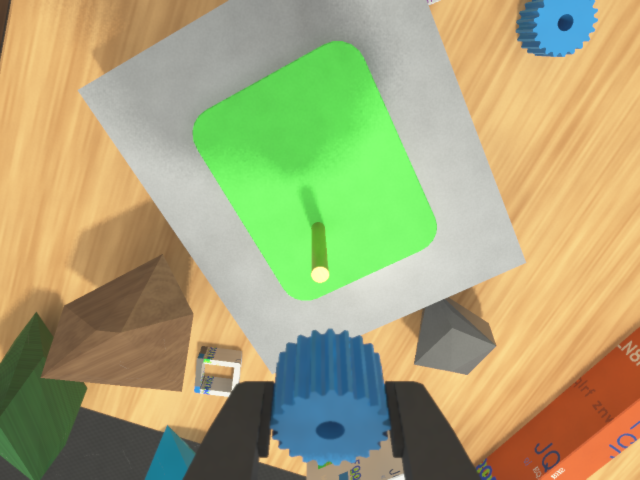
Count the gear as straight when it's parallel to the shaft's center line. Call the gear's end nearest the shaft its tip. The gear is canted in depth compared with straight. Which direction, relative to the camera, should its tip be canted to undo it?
Away from the camera
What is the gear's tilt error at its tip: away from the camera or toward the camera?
The tip is off by 10° toward the camera.
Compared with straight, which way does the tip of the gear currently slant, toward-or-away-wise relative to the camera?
Toward the camera
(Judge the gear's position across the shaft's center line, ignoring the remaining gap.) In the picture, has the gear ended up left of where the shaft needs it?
No
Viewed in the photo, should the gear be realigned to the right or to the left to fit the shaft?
Left
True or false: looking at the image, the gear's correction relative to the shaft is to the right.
False
